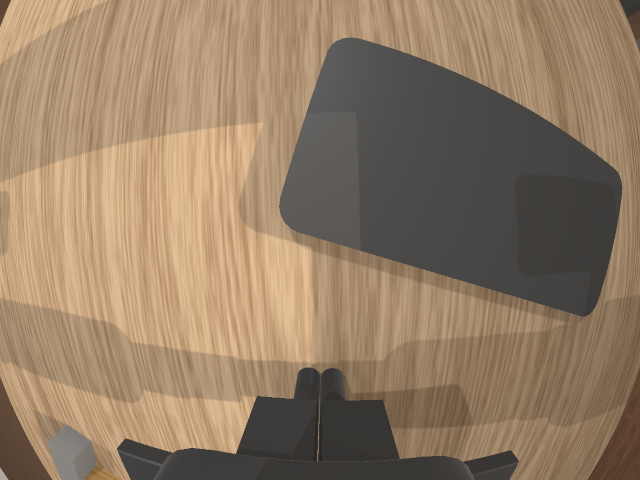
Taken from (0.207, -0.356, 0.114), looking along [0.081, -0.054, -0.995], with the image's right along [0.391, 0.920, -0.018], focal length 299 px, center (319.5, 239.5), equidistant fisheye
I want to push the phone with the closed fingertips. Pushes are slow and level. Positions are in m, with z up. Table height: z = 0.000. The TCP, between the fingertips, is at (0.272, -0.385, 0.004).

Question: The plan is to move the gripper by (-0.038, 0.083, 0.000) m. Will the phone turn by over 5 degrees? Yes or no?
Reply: No
